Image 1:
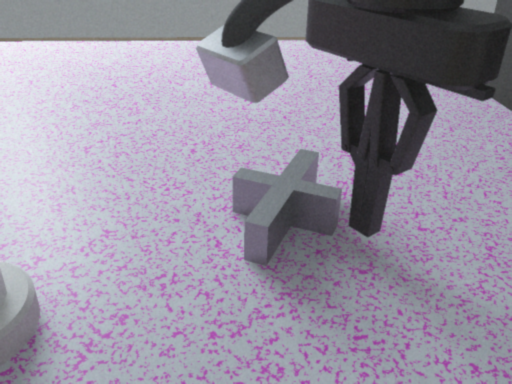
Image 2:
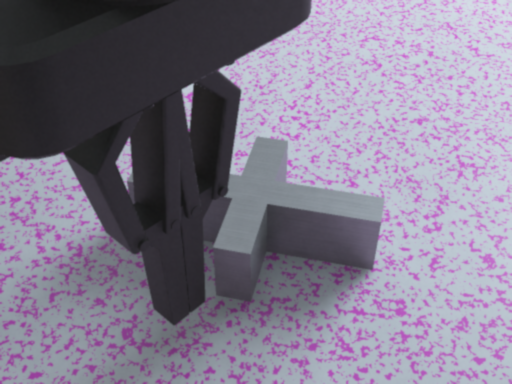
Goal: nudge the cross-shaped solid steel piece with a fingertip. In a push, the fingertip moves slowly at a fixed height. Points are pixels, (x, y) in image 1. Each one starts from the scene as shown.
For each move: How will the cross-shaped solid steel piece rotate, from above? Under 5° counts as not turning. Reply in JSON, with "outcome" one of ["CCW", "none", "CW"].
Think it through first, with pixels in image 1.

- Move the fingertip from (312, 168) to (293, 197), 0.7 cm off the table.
Center of mass: (285, 200)
The line of the push goes through the center of mass.
That leaves almost no lever to turn it.
Answer: {"outcome": "none"}

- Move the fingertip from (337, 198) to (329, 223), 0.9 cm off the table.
Center of mass: (285, 200)
Looking along the push, its line passes 3.8 cm left of the center of mass.
Pushing on the left turns it clockwise.
Answer: {"outcome": "CW"}

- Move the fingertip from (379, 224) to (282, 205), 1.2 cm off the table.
Center of mass: (285, 200)
The line of the push goes through the center of mass.
That leaves almost no lever to turn it.
Answer: {"outcome": "none"}

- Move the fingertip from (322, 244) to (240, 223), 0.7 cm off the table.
Center of mass: (285, 200)
Looking along the push, its line passes 3.1 cm left of the center of mass.
Pushing on the left turns it clockwise.
Answer: {"outcome": "CW"}

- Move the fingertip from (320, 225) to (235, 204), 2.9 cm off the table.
Center of mass: (285, 200)
Looking along the push, its line passes 4.0 cm left of the center of mass.
Pushing on the left turns it clockwise.
Answer: {"outcome": "CW"}

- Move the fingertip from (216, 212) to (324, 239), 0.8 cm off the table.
Center of mass: (285, 200)
Looking along the push, its line passes 2.7 cm right of the center of mass.
Pushing on the right turns it counterclockwise.
Answer: {"outcome": "CCW"}

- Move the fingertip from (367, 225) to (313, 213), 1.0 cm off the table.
Center of mass: (285, 200)
Looking along the push, its line passes 0.2 cm right of the center of mass.
That leaves almost no lever to turn it.
Answer: {"outcome": "none"}

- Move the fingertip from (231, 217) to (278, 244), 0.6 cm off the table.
Center of mass: (285, 200)
Looking along the push, its line passes 3.7 cm right of the center of mass.
Pushing on the right turns it counterclockwise.
Answer: {"outcome": "CCW"}
